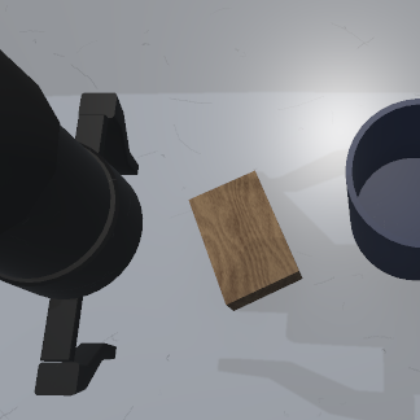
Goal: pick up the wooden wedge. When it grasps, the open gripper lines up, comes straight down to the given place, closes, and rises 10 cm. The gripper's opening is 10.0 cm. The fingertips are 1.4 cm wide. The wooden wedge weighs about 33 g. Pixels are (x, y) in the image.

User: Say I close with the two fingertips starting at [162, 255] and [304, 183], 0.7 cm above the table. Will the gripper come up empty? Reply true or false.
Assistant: false
